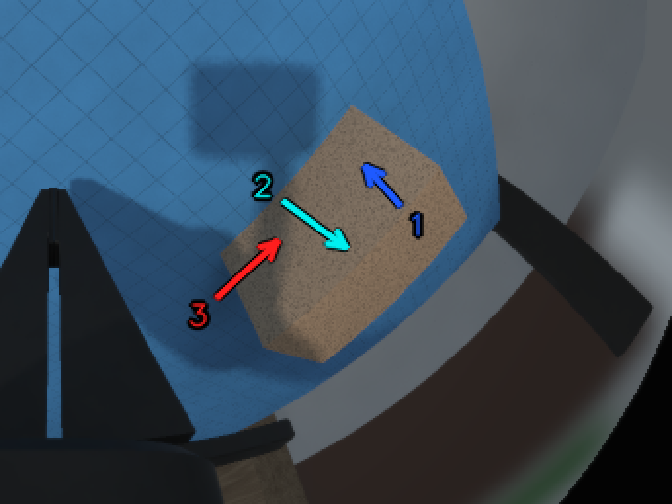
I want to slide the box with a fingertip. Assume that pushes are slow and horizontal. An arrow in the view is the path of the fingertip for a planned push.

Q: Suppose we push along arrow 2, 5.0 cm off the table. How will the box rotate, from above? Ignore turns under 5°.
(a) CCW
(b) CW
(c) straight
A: c
